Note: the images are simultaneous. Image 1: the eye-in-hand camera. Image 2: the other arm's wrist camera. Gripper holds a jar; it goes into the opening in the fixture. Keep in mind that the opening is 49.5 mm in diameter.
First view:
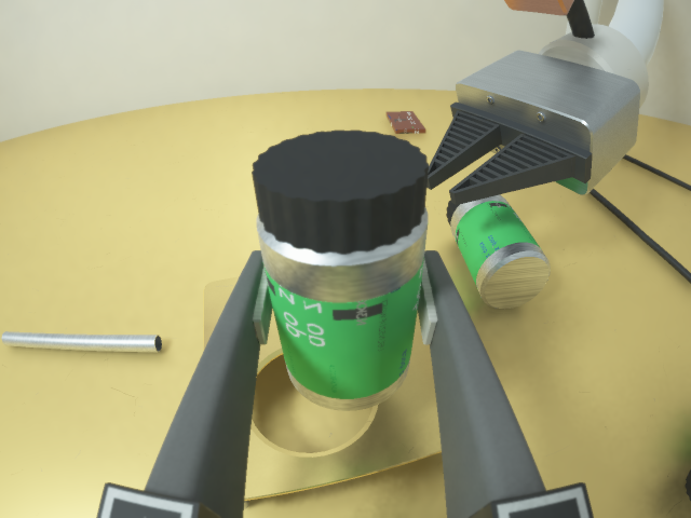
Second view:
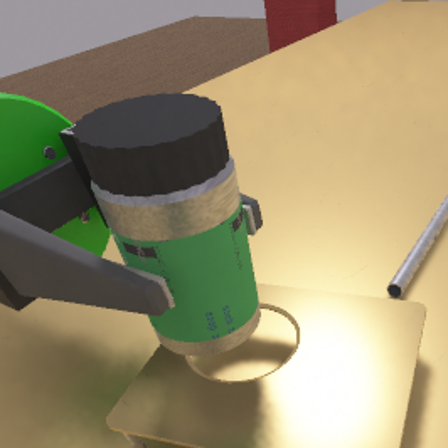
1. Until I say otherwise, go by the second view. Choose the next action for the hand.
Move the jar 11.4 mm right and 10.2 mm farther from the camera. Then push it straight in.
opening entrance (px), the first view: [310, 394]
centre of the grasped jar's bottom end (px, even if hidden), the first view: [348, 361]
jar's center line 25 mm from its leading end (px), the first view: [345, 311]
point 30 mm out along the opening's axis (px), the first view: [300, 348]
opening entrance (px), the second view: [242, 339]
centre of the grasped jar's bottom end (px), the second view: [209, 322]
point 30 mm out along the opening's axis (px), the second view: [228, 284]
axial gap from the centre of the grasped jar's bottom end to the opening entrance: 22.1 mm
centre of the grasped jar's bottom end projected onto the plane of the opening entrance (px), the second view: [222, 360]
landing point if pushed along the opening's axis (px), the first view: [349, 393]
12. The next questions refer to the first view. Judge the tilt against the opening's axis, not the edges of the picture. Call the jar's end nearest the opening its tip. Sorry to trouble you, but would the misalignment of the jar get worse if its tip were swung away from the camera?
No
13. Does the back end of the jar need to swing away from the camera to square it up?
No
